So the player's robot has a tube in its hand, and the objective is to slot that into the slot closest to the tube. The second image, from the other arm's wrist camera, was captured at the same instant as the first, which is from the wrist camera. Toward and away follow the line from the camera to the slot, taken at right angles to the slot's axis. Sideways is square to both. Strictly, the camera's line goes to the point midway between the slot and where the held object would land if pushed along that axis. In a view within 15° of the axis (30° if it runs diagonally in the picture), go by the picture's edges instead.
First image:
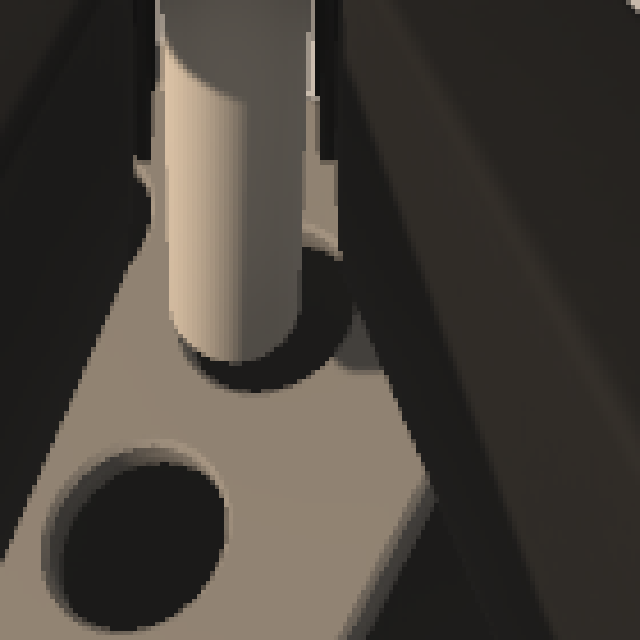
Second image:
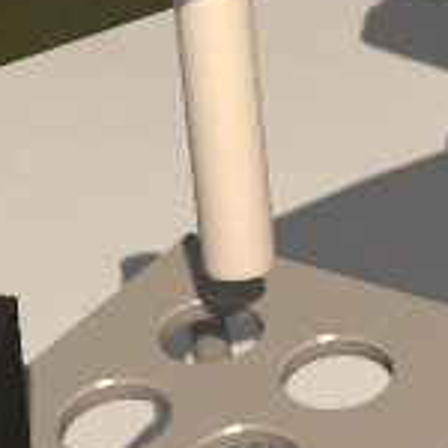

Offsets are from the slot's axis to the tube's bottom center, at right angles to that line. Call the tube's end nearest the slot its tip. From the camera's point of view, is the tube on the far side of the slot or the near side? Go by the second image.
The near side
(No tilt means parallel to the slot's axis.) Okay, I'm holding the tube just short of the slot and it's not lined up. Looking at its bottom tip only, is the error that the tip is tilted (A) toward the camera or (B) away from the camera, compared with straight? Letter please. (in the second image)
A
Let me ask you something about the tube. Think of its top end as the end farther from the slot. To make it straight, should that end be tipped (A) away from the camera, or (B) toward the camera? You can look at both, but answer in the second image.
B
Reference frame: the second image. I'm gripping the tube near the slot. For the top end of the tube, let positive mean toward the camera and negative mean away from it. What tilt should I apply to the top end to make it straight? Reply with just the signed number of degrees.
17
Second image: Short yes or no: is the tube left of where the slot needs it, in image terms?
No
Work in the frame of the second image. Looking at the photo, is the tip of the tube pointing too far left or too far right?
It's pointing too far left.
